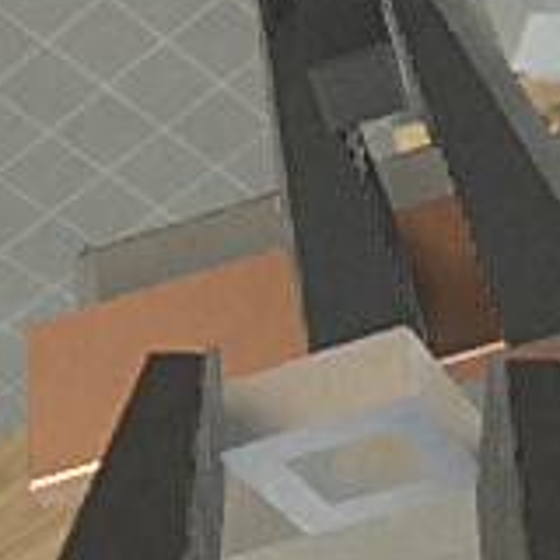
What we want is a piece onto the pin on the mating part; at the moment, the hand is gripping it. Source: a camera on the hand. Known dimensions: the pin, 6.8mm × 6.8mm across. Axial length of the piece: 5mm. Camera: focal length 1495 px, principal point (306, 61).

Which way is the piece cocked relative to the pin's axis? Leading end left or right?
Right
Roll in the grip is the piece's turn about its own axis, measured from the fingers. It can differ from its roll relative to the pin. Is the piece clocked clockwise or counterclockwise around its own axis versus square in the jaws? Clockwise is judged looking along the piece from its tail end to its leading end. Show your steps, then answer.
Across its leading end, its midline runs from (259, 427) to (446, 370)
Square in the fingers, that would run from (248, 406) to (453, 392)
So it's rolled about 25° counterclockwise
Final answer: Counterclockwise
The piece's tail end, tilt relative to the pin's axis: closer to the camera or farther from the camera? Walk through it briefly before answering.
If it were straight, the piece would be seen about 45° from end-on
It's seen about 60° from end-on
Its tail end leans 60 - 45 = 15° farther from the camera, so its leading end points closer to the camera
Final answer: Farther
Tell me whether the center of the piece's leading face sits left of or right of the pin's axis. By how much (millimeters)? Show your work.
Leading end at (351, 399), pin at (359, 90)
Gap along the axis ≈ 27.4 mm
Pushed straight on, it lands at (310, 157)
Its miss has a component of 60.6 px left
Scale that way ≈ 12.5 px/mm
Offset = 60.6 / 12.5 = 4.8 mm
Final answer: Left, 4.8 mm
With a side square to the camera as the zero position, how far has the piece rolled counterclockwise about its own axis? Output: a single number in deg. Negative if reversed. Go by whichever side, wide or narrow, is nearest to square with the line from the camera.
21
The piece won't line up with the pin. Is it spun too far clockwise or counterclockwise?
It's spun 9° too far counterclockwise.
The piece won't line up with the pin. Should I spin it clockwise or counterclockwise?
Spin it 9° clockwise.
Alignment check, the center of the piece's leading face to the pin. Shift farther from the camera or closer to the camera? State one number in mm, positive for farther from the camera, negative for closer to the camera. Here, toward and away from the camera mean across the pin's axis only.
-5.4
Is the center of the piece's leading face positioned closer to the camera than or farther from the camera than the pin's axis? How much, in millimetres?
Farther, 5.4 mm
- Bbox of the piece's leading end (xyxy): [212, 321, 482, 468]
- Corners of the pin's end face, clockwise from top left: (313, 72), (384, 50), (404, 108), (335, 130)
